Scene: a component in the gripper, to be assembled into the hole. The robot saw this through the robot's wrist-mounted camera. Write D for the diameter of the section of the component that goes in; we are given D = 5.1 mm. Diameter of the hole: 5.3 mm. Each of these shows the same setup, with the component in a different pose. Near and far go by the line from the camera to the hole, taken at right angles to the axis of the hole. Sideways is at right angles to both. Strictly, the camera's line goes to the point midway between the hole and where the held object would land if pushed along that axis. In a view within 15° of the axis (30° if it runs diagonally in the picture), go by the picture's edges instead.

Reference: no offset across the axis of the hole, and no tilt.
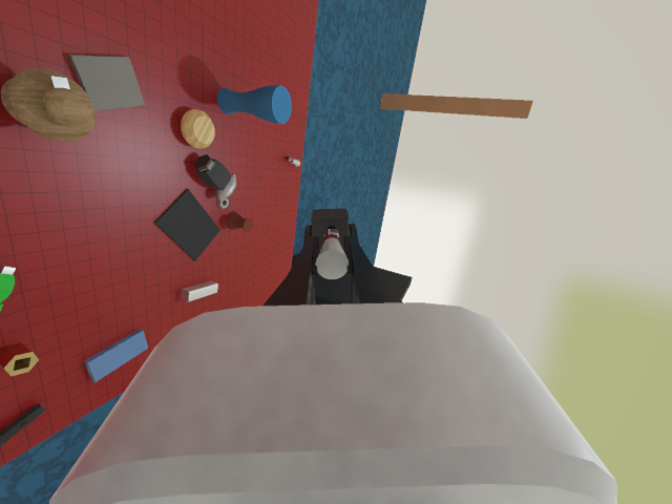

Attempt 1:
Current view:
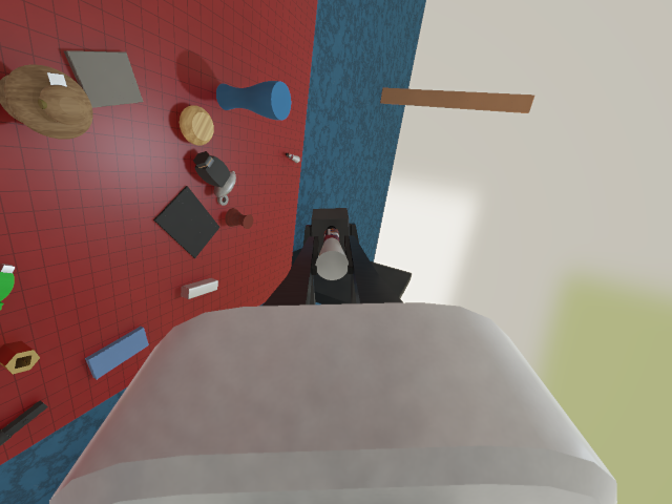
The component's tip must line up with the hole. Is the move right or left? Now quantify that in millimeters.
0.0 mm
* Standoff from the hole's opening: 1.6 mm

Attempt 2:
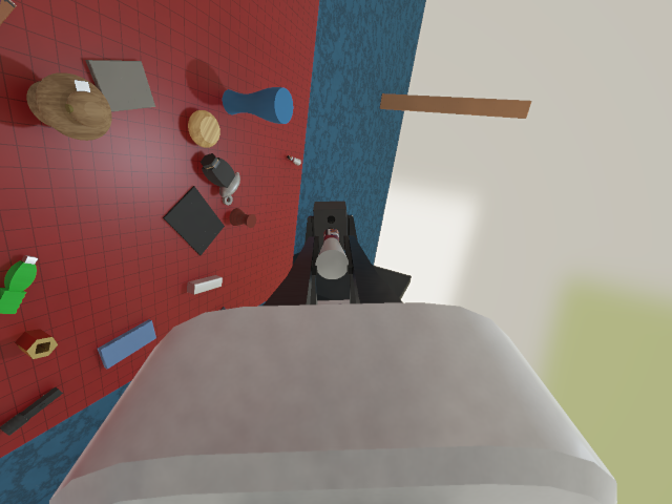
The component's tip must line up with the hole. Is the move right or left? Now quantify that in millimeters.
0.1 mm right
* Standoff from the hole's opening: 21.8 mm

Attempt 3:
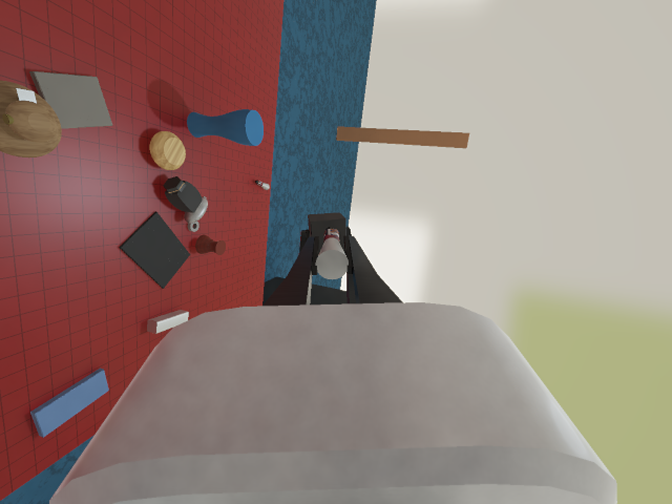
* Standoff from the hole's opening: 7.1 mm
